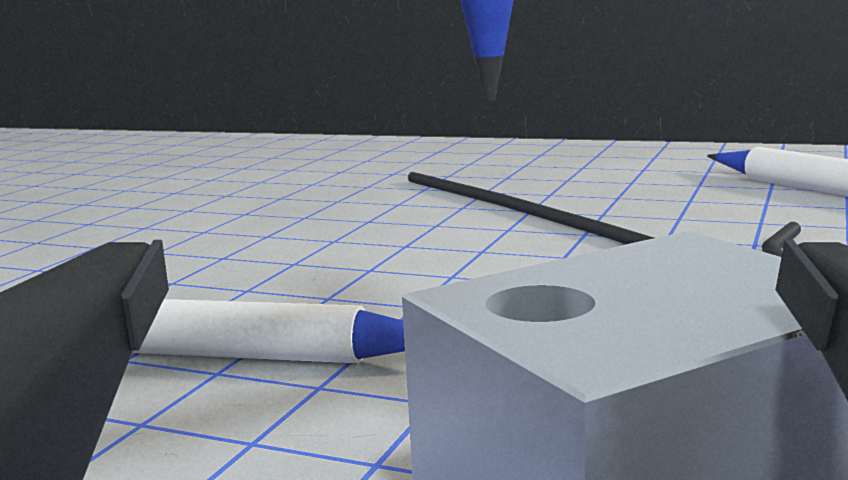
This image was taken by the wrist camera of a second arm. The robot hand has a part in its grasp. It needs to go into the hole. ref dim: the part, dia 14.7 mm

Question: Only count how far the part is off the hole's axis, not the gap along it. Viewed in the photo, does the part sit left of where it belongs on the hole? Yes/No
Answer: Yes

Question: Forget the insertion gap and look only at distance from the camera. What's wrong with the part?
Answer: Too far from the camera.

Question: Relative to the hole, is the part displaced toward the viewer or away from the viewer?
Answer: Away from the viewer
